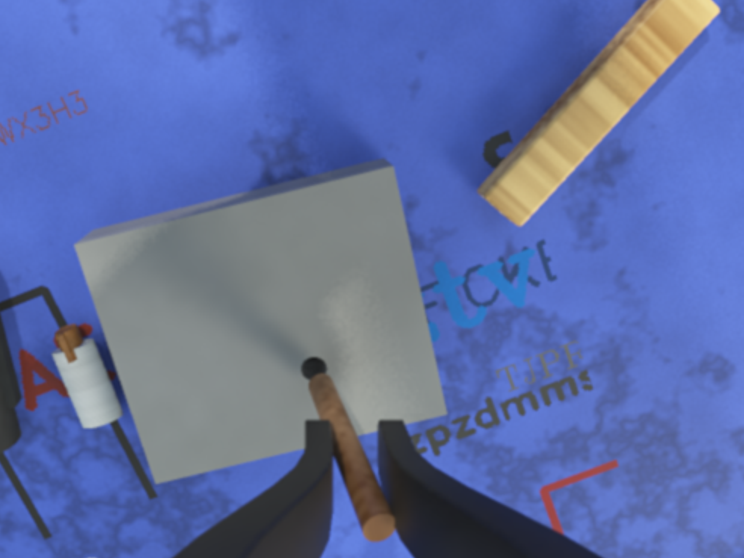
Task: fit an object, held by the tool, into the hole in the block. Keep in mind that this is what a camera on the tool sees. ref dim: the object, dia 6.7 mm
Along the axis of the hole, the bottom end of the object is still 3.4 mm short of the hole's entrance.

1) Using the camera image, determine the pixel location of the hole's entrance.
(314, 369)
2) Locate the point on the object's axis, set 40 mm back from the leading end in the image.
(369, 504)
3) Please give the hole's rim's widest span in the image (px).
26 px
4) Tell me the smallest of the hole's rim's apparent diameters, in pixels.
24 px
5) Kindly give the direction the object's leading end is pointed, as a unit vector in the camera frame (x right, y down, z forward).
[-0.22, -0.30, 0.93]
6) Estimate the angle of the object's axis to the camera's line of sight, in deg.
38°
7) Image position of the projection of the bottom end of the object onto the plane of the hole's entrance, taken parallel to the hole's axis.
(319, 378)
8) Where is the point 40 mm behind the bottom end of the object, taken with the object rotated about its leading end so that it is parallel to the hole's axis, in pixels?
(331, 489)
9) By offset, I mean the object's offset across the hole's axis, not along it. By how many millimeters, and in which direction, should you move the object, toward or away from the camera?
3 mm toward the camera
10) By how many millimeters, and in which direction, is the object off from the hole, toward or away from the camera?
3 mm away from the camera
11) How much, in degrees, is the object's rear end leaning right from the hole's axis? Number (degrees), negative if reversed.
+11
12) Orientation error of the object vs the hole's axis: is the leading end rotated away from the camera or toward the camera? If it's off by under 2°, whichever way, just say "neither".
Toward
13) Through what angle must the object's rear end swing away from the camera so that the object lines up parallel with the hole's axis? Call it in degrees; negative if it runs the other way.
-7
